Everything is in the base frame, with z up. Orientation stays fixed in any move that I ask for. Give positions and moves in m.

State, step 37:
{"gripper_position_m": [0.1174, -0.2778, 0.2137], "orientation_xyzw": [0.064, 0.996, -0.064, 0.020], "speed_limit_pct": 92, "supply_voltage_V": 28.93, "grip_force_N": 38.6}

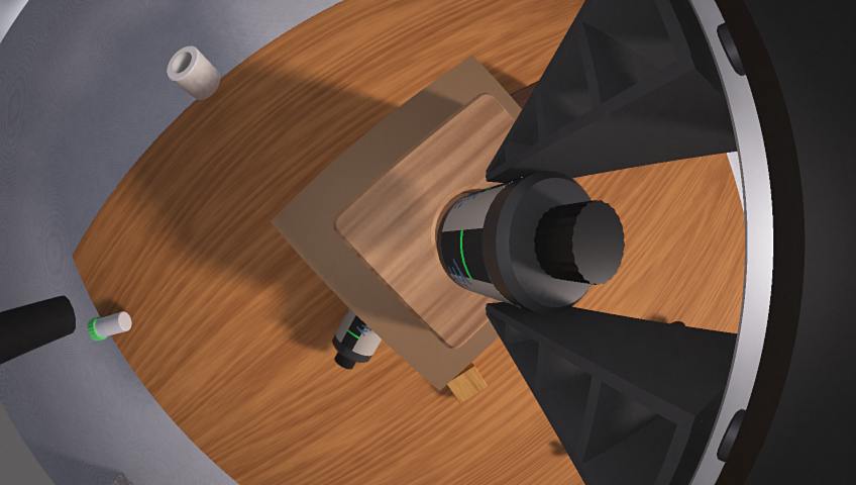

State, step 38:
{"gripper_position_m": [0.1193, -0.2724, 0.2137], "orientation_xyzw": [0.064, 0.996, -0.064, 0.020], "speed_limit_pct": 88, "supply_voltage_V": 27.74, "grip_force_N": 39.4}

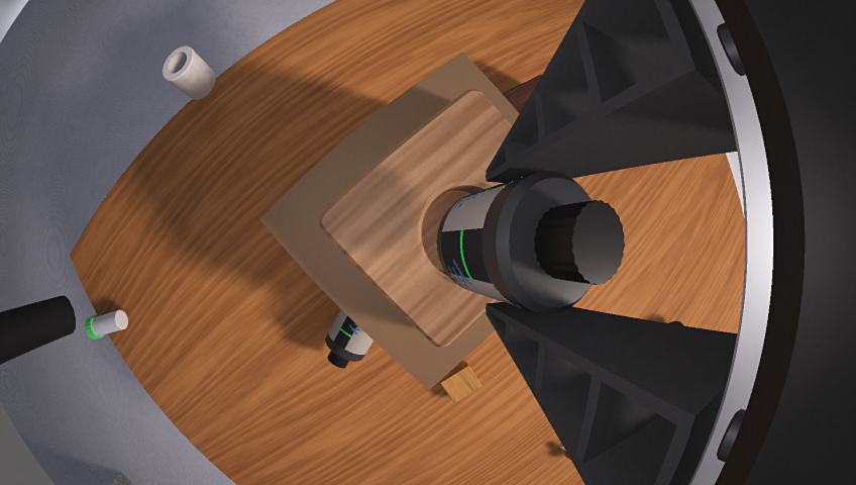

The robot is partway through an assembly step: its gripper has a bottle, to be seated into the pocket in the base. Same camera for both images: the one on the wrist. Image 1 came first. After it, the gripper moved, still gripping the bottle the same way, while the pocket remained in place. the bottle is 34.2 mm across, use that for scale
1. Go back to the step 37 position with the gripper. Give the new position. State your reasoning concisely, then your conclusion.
Now at [0.1193, -0.2724, 0.2137]
Move by [-0.0019, -0.0054, 0.0000]
x: 0.1193 - 0.0019 = 0.1174
y: -0.2724 - 0.0054 = -0.2778
z: 0.2137 + 0.0000 = 0.2137
Final answer: [0.1174, -0.2778, 0.2137]

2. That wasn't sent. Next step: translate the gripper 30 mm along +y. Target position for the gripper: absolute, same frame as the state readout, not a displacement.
[0.1193, -0.2424, 0.2137]
